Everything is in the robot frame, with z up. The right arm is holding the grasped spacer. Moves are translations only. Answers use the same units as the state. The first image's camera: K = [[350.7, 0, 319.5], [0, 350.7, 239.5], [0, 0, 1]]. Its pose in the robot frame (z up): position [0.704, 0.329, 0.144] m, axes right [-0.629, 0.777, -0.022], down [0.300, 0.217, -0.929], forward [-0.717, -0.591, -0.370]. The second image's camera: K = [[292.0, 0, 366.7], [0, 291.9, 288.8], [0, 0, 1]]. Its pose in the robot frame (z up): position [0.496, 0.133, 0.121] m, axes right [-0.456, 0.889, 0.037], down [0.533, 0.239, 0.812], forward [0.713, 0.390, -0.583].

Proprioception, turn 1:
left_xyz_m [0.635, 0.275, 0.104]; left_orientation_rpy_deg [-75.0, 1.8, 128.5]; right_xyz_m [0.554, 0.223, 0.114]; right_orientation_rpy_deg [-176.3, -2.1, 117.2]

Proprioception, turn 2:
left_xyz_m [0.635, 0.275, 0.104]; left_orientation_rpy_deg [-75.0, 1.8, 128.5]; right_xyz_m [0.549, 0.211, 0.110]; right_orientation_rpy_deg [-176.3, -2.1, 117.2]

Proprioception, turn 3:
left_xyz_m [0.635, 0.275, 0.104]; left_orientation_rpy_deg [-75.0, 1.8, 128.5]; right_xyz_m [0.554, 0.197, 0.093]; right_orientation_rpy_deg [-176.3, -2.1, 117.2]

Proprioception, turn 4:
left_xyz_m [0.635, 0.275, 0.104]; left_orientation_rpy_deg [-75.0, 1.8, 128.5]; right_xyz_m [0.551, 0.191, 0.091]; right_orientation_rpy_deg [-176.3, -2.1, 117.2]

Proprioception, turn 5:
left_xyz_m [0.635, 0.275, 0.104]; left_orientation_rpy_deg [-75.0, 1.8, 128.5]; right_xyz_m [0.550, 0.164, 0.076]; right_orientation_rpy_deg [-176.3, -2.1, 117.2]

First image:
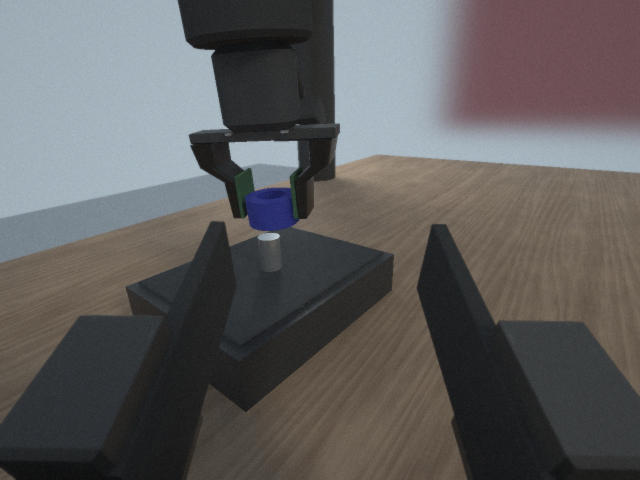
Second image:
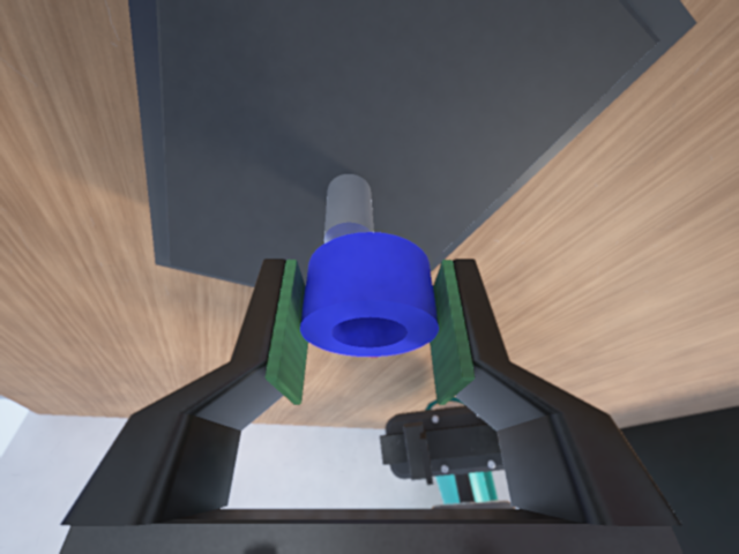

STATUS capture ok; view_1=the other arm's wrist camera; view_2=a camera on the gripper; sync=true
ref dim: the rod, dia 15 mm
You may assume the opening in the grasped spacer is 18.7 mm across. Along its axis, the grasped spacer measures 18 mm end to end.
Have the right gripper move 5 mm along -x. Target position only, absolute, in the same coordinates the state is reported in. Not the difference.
[0.545, 0.164, 0.076]
